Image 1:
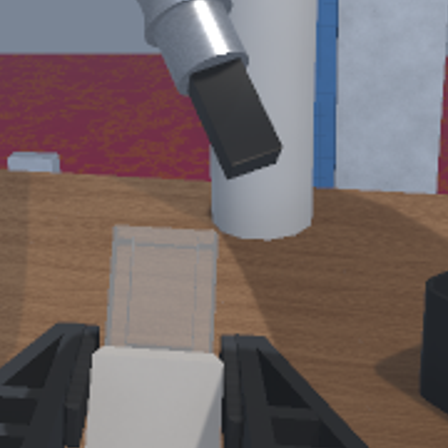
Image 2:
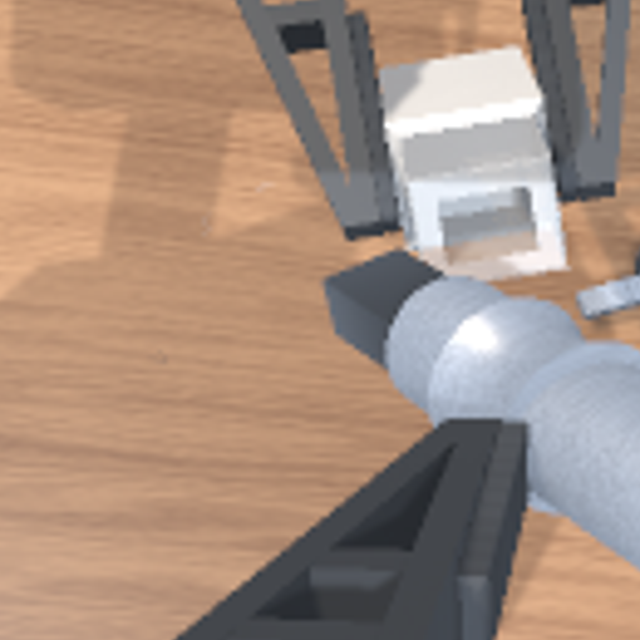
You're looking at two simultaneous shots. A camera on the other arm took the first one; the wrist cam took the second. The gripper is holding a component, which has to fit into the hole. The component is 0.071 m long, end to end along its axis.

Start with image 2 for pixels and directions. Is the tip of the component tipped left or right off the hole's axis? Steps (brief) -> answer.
Tip at (365, 289)
30 mm back along its center line: (517, 385)
If it were straight, that would be at (371, 407)
The difference has a component of 147.6 px right
At about 11.72 px/mm, that's 147.6 / 11.72 = 12.6 mm
Its back end leans asin(12.6 / 30) = 25° that way, so its tip points left
Final answer: Left
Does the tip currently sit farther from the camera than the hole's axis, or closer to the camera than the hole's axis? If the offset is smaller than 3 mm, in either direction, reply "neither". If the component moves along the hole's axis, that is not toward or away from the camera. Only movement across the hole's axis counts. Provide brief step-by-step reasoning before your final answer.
Image 2: tip at (365, 289), hole at (488, 225)
Image 1: tip at (254, 164), hole at (165, 238)
Let g be the gap along the axis, d the offset away from image 2's camera, and s the offset to the right in image 2
s ≈ -13.5 mm
In image 2 it looks 3.0 mm out along the axis: 0.31 g + 0.95 d + 0.11 s = 3.0
In image 1 it looks 12.7 mm out along the axis: 0.97 g - 0.25 d - 0.01 s = 12.7
Solving: g = 13.1 mm, d = 0.5 mm
Final answer: neither
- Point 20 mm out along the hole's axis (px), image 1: (172, 120)
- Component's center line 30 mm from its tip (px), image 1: (185, 14)
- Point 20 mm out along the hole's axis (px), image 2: (504, 287)
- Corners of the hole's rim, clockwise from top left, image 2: (436, 201), (529, 185), (539, 249), (447, 265)
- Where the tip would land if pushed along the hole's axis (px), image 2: (363, 249)
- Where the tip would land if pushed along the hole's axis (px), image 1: (252, 243)
